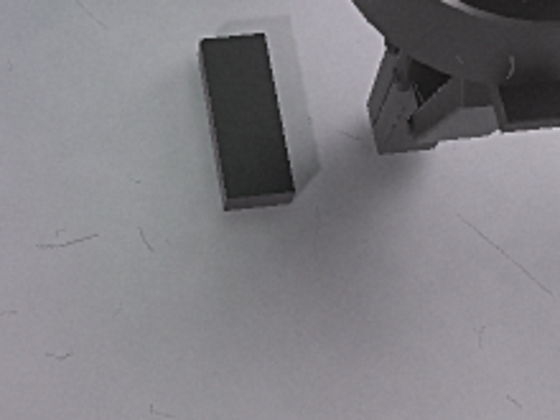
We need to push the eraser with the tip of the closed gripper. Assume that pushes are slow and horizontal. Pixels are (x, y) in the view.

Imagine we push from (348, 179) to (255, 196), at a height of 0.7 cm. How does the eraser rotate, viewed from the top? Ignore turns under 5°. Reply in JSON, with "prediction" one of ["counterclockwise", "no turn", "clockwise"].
{"prediction": "clockwise"}

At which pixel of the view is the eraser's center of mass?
(244, 120)

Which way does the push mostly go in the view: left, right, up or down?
left
